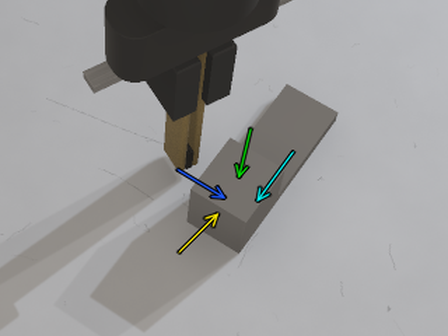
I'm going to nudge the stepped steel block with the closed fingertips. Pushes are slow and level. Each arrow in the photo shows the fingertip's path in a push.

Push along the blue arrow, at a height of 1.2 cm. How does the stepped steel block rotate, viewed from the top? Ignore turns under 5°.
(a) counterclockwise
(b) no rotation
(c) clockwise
a
